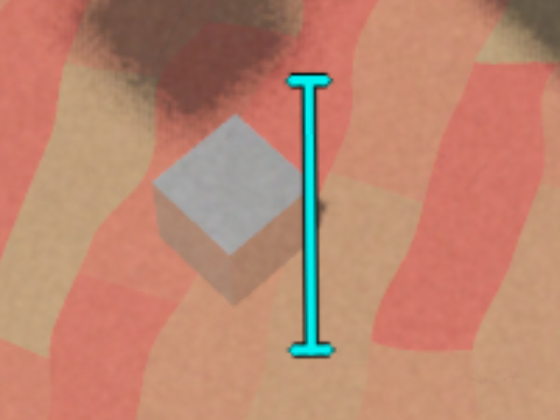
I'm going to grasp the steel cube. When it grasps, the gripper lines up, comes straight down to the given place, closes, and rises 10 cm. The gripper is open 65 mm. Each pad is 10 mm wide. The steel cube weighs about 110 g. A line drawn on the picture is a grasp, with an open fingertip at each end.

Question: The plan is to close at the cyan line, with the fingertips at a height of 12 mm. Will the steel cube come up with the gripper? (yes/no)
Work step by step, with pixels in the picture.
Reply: Open fingertips: (311, 349) and (308, 80)
Way in: clear.
The fingers overlap it by 12 mm from their tips.
They meet a corner or a slope.
That's too steep for friction to hold.
Answer: no
